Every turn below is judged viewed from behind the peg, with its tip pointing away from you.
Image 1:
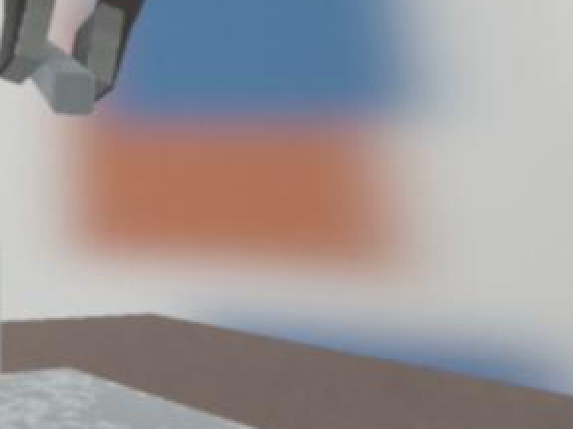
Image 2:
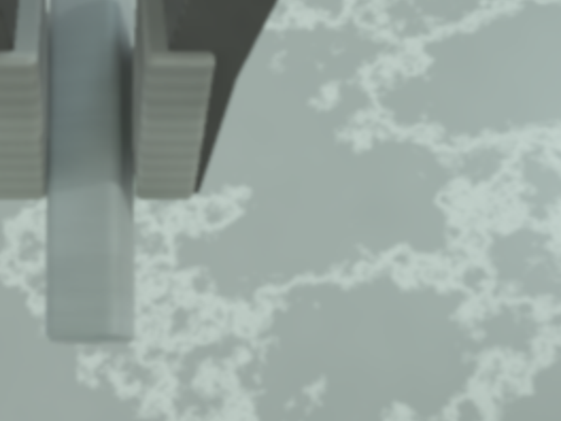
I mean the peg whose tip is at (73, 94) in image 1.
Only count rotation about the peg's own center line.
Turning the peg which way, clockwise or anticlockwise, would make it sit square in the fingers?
Anticlockwise

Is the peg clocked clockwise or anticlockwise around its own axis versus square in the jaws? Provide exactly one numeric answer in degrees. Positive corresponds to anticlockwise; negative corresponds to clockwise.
-16

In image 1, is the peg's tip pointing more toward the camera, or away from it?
Toward
